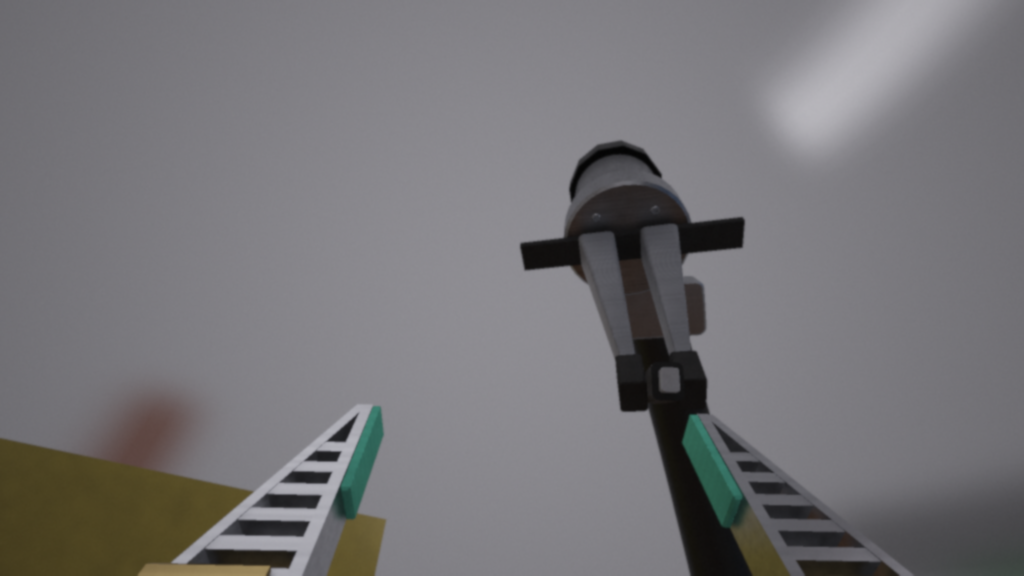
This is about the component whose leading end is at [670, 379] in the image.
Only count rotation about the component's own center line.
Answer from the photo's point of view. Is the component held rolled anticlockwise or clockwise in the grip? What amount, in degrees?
Clockwise, 4°
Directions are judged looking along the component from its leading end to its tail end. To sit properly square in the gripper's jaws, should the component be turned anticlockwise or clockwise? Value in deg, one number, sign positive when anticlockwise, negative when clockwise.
4
